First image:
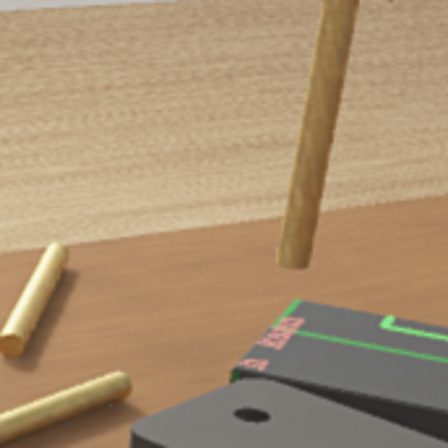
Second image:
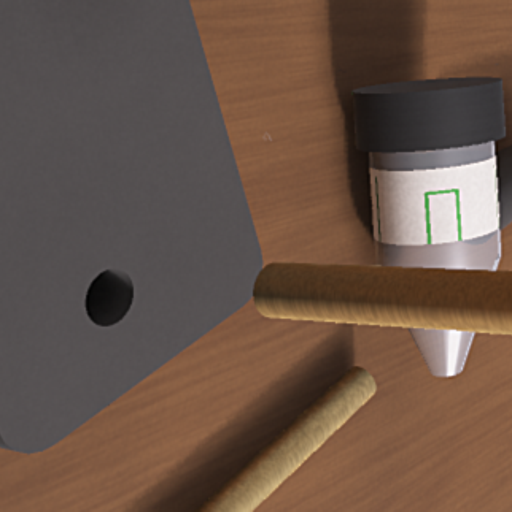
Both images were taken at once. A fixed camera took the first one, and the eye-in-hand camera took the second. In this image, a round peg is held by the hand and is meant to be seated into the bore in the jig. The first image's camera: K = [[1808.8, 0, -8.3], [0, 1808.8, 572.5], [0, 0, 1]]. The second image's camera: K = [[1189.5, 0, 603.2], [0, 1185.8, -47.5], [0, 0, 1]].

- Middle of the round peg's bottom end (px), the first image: (292, 264)
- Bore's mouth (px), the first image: (252, 415)
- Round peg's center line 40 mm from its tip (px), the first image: (333, 40)
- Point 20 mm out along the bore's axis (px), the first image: (265, 315)
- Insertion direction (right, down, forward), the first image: [-0.06, 0.88, 0.46]
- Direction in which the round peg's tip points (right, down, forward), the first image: [-0.10, 0.87, 0.48]
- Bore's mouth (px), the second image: (109, 297)
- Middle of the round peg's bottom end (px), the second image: (273, 289)
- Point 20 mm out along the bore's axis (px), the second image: (219, 310)
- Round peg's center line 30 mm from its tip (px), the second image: (483, 301)
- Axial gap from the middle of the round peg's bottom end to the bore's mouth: 30.8 mm
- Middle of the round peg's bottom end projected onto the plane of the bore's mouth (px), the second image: (97, 271)
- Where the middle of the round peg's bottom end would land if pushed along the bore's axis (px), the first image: (270, 420)
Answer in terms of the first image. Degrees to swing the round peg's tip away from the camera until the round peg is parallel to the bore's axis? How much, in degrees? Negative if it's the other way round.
-1
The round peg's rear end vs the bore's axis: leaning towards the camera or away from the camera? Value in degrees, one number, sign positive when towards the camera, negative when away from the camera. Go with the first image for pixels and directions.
1
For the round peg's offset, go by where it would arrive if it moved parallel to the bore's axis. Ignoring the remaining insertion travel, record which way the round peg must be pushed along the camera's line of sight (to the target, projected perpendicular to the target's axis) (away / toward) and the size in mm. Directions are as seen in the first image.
Away, 1.7 mm
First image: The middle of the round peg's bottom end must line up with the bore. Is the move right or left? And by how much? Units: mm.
Left, 3.6 mm
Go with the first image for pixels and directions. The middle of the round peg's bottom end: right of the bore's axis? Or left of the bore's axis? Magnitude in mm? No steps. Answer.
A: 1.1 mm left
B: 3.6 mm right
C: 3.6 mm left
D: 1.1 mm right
B
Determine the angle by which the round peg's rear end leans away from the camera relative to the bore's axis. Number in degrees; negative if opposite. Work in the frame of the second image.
-2
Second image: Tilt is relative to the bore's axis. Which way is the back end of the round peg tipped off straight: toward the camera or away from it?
The back end is tipped toward the camera.
